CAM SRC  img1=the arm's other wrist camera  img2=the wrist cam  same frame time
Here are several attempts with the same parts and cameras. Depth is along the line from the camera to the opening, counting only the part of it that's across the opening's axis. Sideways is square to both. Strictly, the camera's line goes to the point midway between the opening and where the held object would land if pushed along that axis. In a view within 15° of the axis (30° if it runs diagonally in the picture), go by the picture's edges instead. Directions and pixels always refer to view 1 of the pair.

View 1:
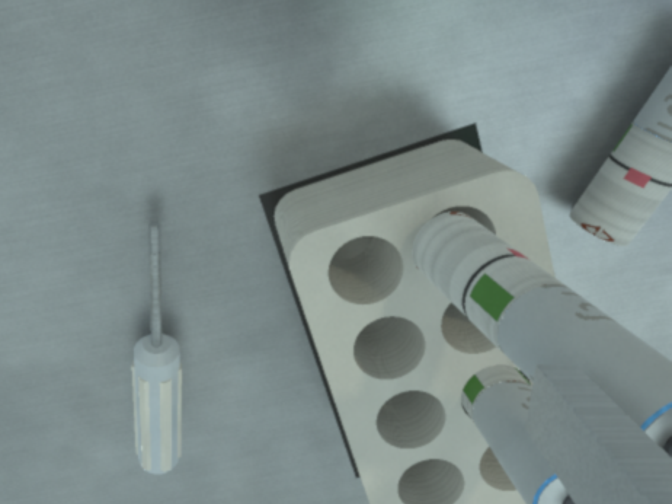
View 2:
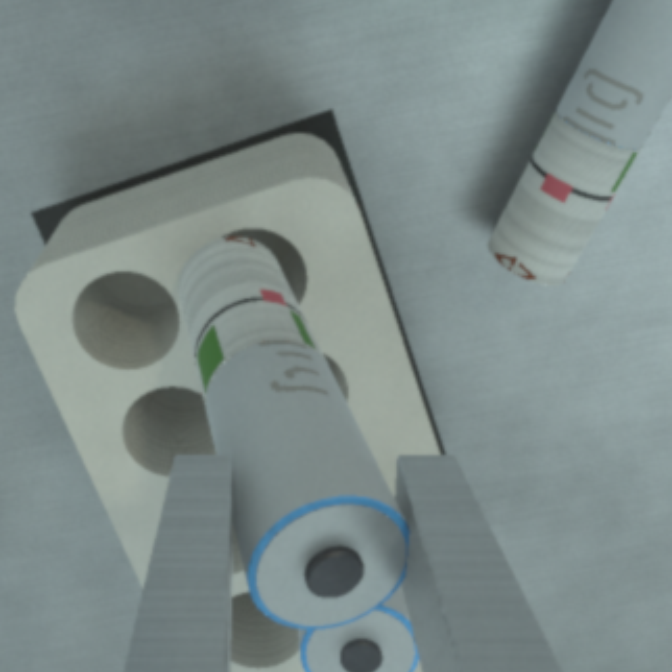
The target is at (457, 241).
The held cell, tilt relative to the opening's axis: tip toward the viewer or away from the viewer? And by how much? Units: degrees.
Toward, 11 degrees

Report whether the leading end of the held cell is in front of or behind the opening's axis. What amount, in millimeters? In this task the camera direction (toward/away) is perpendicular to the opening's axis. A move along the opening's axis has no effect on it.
In front, 3.1 mm
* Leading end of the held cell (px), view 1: (444, 244)
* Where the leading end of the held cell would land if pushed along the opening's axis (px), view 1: (441, 241)

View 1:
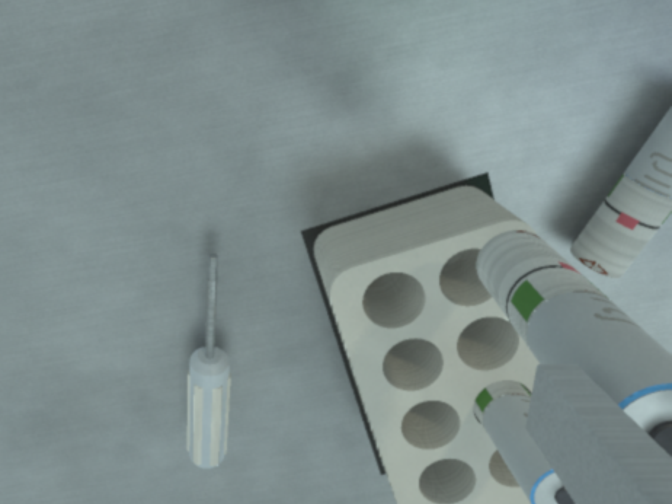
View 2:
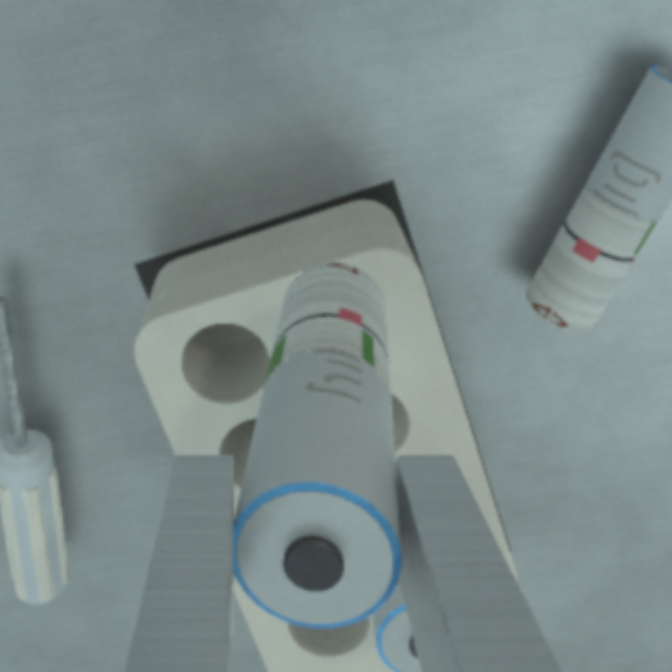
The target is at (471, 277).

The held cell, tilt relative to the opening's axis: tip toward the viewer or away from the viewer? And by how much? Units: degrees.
Away, 5 degrees

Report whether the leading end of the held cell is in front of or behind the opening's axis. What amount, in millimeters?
In front, 13.1 mm
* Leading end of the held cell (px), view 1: (513, 263)
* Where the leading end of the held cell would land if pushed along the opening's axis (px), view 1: (471, 225)
